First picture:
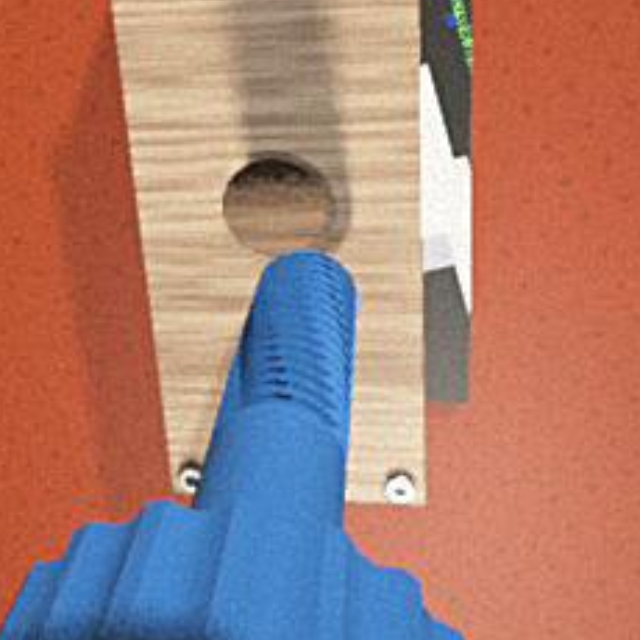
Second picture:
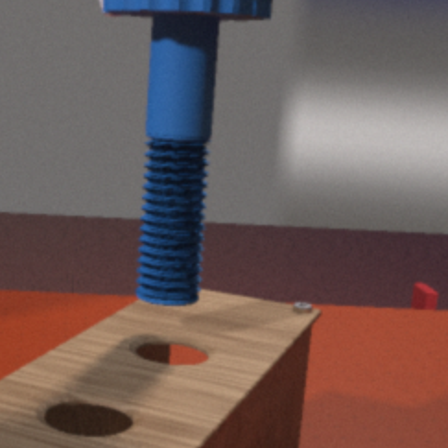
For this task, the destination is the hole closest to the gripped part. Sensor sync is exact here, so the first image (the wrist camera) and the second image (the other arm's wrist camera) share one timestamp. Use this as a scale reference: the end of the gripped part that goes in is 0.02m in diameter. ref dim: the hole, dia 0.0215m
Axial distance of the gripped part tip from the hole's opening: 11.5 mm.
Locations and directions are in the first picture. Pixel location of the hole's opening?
(273, 210)
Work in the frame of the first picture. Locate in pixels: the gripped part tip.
(306, 293)
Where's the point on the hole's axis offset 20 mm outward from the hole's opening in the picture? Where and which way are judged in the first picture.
(258, 252)
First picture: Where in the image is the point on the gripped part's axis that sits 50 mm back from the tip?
(275, 467)
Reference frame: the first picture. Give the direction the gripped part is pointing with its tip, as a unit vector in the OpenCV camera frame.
[0.15, -0.34, 0.93]
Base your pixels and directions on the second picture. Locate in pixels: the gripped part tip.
(167, 298)
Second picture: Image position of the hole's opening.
(172, 349)
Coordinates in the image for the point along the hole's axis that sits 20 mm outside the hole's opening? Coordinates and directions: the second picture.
(177, 283)
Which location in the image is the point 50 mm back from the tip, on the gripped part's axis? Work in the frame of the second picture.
(178, 133)
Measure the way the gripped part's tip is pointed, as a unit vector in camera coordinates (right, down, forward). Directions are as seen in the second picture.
[-0.05, 0.98, 0.19]
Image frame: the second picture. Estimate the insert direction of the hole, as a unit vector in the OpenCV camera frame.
[-0.05, 0.98, 0.21]
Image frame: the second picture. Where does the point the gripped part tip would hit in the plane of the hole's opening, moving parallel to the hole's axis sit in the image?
(164, 334)
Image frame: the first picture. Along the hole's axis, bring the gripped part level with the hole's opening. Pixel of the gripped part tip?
(312, 267)
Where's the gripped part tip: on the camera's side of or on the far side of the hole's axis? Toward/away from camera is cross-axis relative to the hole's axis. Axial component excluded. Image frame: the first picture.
Far side
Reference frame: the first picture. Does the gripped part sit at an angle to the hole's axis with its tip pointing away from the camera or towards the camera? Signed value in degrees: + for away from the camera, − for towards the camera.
-1
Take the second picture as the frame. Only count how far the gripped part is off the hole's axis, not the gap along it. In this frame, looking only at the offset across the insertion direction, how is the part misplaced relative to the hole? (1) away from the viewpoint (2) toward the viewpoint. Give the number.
1
